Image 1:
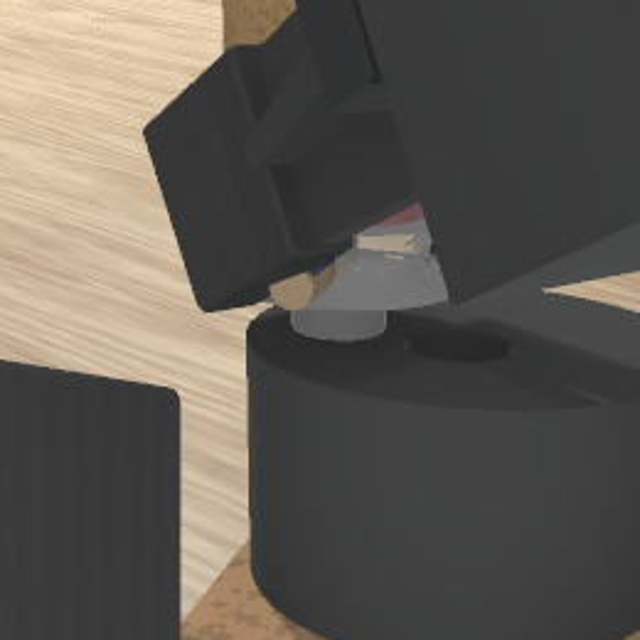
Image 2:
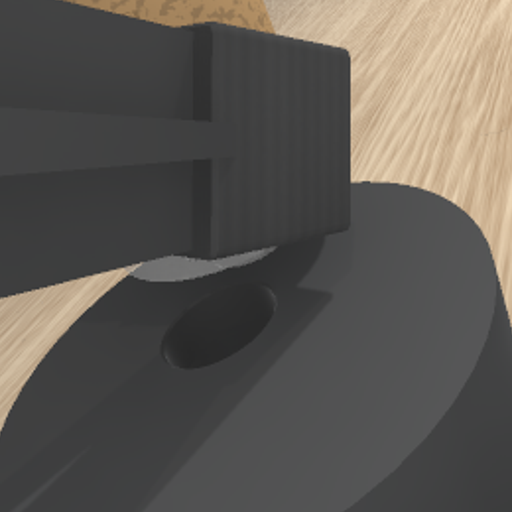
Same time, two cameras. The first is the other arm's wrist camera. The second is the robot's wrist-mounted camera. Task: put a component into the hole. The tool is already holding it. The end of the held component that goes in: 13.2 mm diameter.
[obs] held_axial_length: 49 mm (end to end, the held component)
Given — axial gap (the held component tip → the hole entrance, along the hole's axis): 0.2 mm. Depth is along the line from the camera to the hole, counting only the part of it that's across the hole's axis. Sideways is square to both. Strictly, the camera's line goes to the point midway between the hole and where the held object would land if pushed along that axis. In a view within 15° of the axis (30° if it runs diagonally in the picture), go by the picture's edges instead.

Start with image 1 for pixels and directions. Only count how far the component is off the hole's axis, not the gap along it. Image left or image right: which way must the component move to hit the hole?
Image right

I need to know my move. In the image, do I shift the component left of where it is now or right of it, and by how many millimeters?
Right of it, 16.7 mm

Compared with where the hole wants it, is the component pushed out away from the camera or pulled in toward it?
Pushed out

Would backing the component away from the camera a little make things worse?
Yes
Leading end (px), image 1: (339, 328)
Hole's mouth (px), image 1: (459, 345)
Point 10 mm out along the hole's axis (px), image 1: (463, 272)
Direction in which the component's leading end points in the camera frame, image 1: [-0.05, 0.91, 0.41]
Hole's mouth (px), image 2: (219, 320)
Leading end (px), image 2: (250, 241)
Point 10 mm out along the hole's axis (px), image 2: (188, 261)
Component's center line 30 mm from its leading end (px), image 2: (171, 69)
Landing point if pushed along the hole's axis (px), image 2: (250, 242)
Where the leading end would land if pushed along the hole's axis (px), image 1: (339, 329)
